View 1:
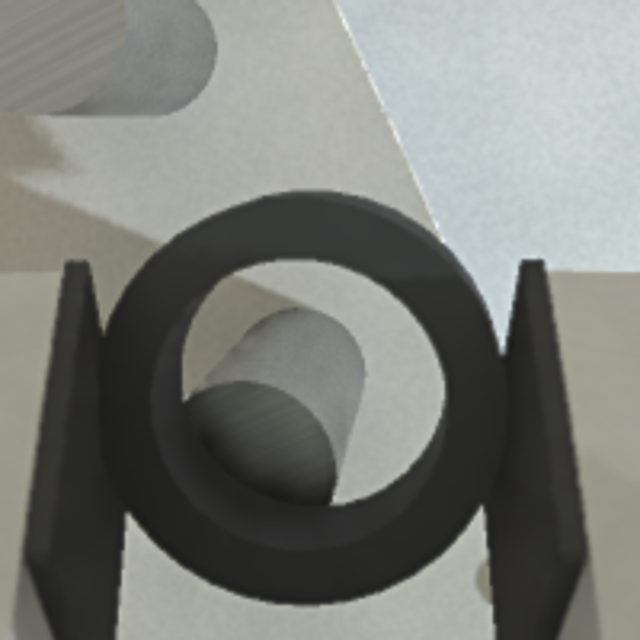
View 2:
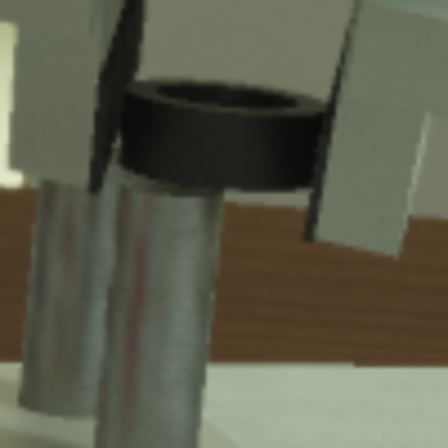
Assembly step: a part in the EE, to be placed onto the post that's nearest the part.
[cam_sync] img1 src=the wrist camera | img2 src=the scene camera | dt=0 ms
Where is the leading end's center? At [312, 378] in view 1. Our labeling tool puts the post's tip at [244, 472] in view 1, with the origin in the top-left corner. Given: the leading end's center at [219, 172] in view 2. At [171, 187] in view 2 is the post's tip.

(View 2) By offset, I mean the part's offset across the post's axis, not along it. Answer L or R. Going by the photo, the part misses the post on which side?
R

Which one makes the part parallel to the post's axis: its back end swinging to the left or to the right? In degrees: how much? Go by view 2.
0 degrees

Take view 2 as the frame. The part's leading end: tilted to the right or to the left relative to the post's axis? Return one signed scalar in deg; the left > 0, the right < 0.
0

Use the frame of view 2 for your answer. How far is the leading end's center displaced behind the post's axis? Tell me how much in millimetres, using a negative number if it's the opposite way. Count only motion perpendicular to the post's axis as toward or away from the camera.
6.7

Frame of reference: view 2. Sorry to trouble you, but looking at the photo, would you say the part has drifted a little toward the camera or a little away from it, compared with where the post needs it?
away
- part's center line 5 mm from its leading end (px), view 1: [305, 392]
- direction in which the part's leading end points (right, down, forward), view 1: [0.12, -0.26, 0.96]
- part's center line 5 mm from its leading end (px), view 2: [222, 134]
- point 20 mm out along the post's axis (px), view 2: [187, 29]
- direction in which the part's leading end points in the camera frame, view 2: [-0.10, 0.98, 0.18]
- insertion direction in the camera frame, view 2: [-0.10, 0.98, 0.18]
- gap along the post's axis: 1.3 mm
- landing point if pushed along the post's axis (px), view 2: [218, 182]
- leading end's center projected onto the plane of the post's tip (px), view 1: [314, 374]

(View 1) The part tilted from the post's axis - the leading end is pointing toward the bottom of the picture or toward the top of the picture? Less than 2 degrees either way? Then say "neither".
neither
